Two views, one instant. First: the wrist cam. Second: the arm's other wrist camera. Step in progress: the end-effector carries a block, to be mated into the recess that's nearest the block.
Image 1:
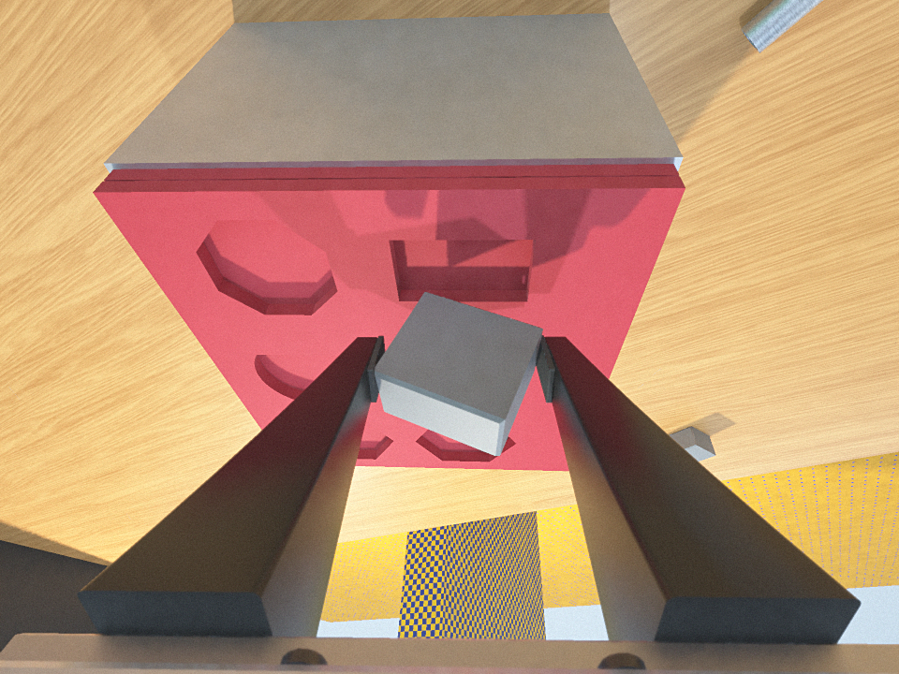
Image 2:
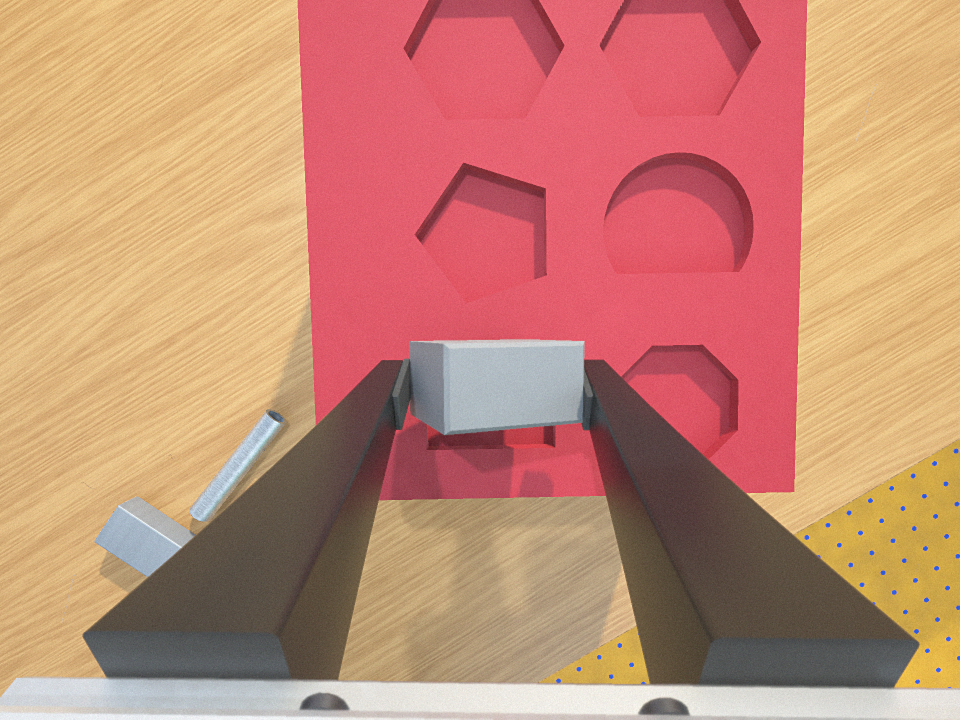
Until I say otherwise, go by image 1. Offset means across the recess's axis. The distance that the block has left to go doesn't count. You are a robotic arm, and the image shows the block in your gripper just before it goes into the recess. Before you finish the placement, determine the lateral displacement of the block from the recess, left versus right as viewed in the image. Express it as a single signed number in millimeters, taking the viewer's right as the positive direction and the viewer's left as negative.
+5.9 mm
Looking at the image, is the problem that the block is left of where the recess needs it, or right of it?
It's right of it.
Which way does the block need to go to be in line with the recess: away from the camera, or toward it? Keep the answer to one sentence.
It needs to go toward the camera.
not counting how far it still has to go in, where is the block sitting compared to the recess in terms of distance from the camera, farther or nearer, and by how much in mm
farther, 11.8 mm
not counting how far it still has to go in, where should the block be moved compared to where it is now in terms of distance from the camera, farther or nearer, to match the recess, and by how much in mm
nearer, 11.8 mm
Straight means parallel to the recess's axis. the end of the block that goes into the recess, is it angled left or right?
right
